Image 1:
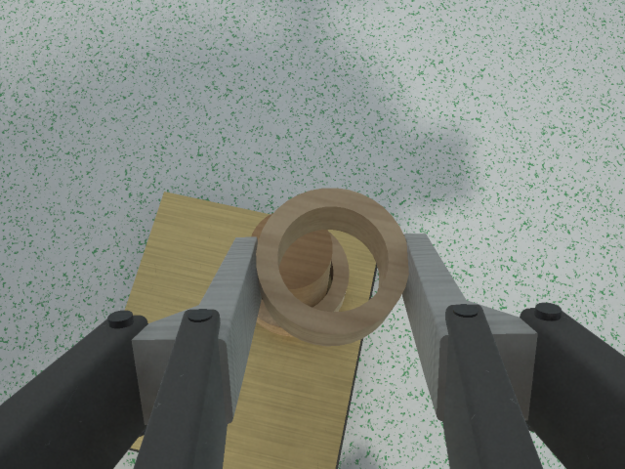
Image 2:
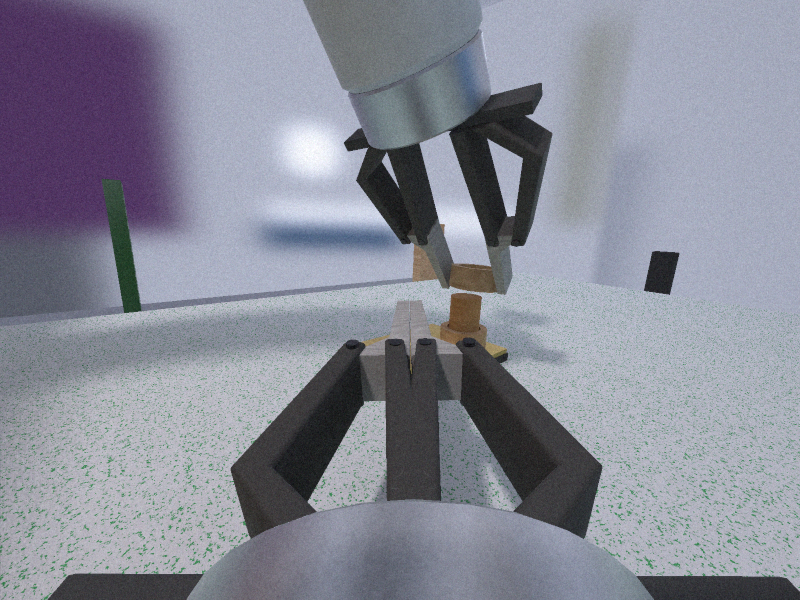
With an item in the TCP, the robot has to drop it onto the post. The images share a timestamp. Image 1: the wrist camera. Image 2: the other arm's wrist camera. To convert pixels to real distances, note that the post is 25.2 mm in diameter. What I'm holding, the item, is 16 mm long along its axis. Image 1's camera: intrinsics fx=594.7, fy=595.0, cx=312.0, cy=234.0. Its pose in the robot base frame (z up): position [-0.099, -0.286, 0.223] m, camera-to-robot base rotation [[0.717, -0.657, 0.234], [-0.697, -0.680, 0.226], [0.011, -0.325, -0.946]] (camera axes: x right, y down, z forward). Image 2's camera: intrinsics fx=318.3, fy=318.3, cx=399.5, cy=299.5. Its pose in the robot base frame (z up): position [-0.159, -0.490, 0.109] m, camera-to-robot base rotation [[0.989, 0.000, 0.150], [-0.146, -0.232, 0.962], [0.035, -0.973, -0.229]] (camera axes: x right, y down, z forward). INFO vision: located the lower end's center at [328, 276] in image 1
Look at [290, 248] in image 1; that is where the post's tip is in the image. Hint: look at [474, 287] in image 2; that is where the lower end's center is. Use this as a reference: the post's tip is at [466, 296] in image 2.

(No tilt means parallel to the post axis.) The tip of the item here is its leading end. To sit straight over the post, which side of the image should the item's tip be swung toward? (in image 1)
Right
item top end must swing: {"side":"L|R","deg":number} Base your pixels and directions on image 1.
{"side":"L","deg":2}
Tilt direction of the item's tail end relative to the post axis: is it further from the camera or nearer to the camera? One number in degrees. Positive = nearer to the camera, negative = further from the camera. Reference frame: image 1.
-2
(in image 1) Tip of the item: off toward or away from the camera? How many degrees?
Toward, 2°
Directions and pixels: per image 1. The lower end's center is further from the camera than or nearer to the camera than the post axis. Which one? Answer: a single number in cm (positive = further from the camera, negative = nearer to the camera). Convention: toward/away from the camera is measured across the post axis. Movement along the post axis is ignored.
-1.13
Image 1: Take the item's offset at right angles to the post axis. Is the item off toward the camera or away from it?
toward
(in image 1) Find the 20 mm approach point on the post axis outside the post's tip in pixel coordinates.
[288, 225]
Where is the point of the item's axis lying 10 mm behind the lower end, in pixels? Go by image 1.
[331, 265]
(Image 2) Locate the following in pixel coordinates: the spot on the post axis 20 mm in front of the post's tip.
[468, 272]
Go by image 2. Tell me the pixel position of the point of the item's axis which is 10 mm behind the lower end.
[476, 274]
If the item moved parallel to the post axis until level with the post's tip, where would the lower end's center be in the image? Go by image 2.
[473, 300]
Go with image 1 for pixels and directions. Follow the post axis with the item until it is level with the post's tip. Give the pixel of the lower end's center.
[327, 285]
